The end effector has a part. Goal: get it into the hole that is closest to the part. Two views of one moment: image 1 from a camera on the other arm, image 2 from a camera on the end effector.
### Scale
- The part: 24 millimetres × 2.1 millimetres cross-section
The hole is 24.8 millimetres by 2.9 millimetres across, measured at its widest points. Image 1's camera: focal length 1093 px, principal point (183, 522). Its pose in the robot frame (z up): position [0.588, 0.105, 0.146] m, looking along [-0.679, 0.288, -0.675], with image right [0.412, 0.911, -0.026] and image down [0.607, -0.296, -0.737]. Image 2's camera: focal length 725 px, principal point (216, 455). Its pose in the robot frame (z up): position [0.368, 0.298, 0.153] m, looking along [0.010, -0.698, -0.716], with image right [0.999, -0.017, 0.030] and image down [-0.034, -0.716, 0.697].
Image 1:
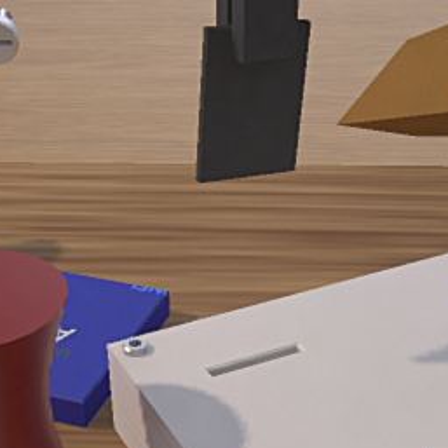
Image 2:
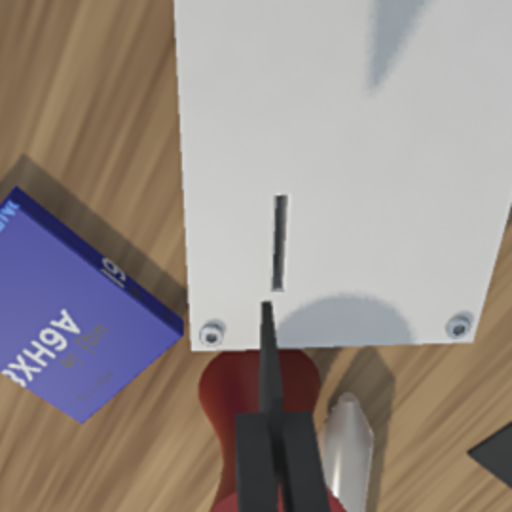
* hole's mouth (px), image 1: (255, 359)
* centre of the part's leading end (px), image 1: (245, 175)
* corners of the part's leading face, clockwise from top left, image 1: (195, 180), (290, 168), (295, 171), (199, 183)
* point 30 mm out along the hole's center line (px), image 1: (258, 249)
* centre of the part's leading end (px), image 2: (264, 355)
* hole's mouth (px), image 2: (280, 245)
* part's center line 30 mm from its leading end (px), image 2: (273, 450)
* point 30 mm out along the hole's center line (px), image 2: (293, 314)
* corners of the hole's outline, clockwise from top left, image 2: (276, 196), (288, 195), (283, 289), (272, 290)
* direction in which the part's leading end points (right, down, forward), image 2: [0.00, -0.63, 0.78]
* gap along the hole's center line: 44.6 mm
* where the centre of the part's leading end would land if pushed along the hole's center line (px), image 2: (250, 245)
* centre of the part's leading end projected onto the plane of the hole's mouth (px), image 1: (243, 344)

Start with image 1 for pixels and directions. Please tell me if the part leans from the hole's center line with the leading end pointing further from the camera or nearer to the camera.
nearer

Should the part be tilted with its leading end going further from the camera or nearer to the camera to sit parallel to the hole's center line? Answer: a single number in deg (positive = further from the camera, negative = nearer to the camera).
+4

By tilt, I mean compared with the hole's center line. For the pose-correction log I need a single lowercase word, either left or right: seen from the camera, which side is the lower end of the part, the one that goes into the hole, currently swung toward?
left

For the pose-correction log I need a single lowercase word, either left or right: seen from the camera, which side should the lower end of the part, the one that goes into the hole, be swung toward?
right

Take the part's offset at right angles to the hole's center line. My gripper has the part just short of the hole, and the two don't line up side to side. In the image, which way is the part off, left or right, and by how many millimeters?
Left, 3.1 mm

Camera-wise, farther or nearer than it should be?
Farther

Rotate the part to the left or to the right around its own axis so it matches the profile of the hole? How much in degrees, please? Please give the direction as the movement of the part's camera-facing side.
0 deg

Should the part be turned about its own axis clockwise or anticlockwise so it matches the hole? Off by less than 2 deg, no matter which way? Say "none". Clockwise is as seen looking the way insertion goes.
none

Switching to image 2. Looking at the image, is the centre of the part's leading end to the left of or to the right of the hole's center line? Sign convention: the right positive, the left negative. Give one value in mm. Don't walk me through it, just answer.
-7.1

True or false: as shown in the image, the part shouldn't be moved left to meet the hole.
True
